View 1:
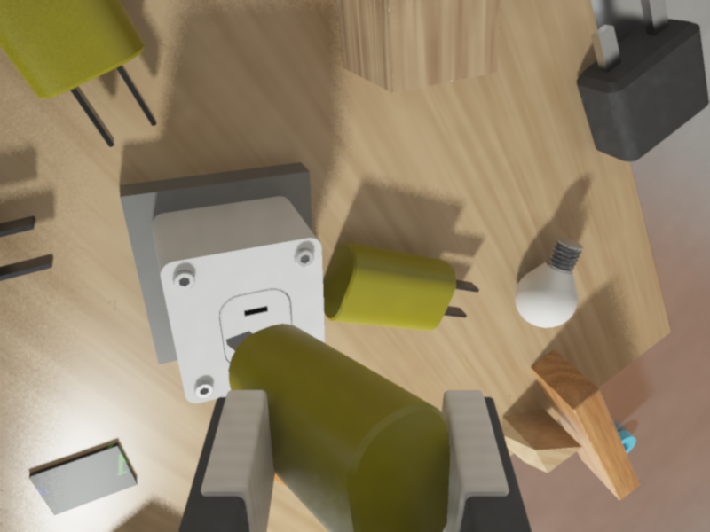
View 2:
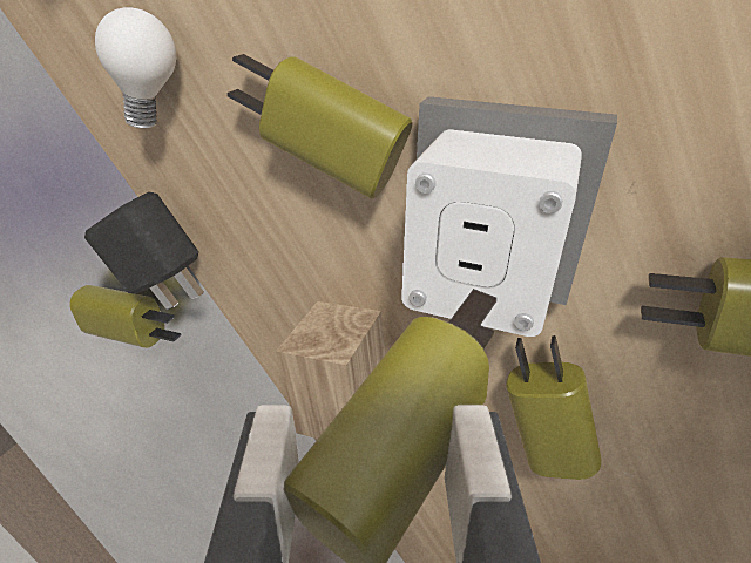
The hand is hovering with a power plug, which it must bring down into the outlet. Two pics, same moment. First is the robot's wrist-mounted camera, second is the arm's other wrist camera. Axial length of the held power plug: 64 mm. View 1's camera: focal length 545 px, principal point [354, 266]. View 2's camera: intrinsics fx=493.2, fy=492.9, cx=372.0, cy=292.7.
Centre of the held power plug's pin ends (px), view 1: [242, 359]
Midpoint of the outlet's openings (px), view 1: [258, 328]
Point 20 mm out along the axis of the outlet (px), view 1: [275, 371]
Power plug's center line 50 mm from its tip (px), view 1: [356, 451]
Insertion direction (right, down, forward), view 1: [-0.37, -0.47, 0.80]
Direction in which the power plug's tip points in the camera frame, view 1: [-0.57, -0.19, 0.79]
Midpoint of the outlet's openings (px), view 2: [472, 246]
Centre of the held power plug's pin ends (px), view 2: [484, 311]
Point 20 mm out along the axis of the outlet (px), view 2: [455, 282]
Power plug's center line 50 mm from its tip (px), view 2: [371, 473]
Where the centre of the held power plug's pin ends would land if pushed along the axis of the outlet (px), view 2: [498, 272]
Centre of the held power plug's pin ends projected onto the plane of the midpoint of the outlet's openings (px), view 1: [227, 316]
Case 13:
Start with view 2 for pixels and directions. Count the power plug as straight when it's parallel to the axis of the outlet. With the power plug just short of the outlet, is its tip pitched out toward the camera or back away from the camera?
Out toward the camera
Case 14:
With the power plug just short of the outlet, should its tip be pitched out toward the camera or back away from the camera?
Back away from the camera
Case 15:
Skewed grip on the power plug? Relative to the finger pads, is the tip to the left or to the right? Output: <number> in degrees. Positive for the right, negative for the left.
35
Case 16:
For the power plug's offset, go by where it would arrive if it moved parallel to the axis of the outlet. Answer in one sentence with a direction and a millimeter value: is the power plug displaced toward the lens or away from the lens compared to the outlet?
It is displaced 4.8 mm away from the lens.
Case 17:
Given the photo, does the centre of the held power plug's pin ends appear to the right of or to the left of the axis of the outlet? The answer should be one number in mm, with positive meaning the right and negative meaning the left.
9.3
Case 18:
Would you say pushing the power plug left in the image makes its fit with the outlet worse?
No
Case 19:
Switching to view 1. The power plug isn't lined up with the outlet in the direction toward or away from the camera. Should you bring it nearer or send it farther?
Farther
